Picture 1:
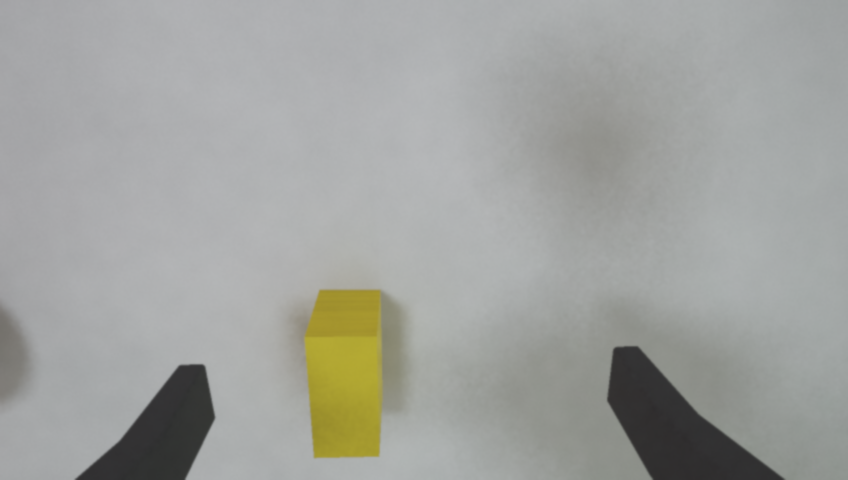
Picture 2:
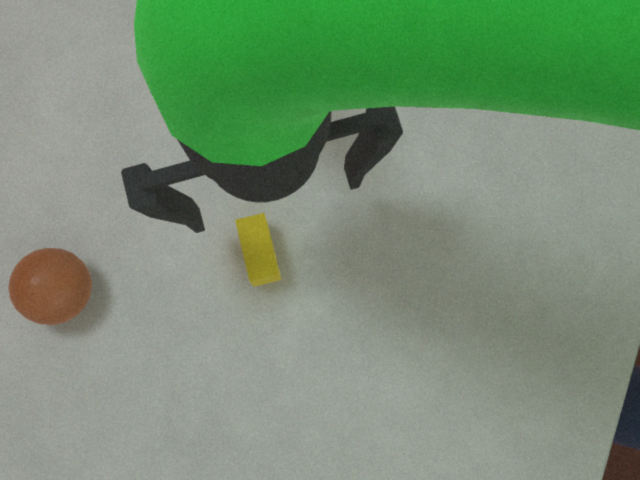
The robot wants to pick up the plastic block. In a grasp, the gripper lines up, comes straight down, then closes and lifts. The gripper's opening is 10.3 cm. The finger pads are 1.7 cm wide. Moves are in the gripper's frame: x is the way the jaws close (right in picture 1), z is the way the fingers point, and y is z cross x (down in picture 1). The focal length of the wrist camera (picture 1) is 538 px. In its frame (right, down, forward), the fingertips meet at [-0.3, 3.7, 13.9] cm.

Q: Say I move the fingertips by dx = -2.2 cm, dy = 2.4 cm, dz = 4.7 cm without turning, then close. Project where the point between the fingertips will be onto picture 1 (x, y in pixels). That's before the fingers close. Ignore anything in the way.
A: [350, 362]

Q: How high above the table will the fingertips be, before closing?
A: 1.1 cm

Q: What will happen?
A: It's held firmly, and lifts cleanly.

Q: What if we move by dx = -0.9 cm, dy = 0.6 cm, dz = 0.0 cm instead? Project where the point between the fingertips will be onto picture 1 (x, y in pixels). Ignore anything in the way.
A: [379, 402]

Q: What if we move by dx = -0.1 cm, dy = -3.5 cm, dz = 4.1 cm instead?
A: [401, 206]

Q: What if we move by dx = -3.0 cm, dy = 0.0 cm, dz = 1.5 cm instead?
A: [305, 356]

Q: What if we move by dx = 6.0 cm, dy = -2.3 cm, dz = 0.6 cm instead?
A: [641, 286]

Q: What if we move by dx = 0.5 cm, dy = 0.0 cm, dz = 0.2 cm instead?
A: [429, 378]

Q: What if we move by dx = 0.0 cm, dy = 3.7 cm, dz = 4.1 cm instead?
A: [413, 400]
